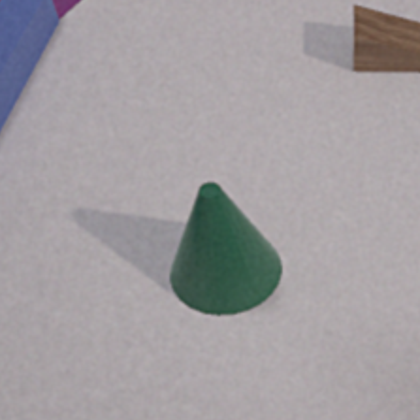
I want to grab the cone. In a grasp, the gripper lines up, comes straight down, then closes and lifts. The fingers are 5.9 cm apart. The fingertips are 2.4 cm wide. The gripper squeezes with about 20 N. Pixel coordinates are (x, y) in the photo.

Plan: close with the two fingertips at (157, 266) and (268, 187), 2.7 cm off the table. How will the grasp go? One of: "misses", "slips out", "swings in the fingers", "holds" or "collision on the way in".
holds
